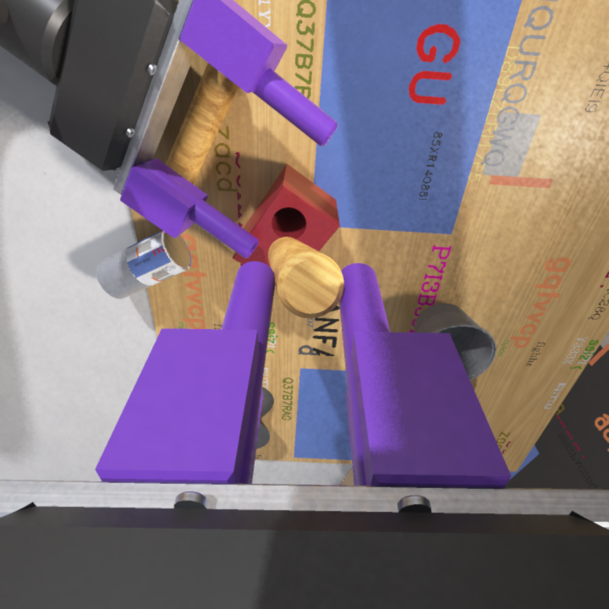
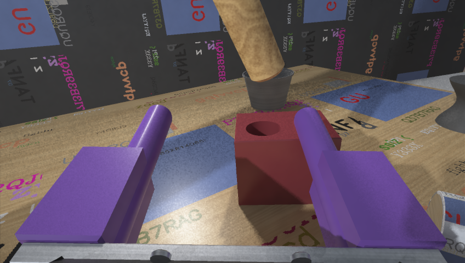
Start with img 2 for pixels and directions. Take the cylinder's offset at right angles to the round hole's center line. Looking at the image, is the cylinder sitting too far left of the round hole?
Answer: No
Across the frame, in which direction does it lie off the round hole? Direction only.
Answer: right
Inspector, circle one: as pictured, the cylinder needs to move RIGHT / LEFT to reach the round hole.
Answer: Left
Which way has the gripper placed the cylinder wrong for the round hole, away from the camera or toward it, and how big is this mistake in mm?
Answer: Away from the camera, 2.9 mm.
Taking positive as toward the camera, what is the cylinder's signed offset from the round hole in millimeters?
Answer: -2.9 mm
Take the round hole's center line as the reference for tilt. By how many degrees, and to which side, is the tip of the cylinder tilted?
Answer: 22° to the right
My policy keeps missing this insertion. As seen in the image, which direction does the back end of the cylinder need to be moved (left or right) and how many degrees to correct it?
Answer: Right, 22 degrees
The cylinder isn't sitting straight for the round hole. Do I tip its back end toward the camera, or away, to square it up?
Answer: Away
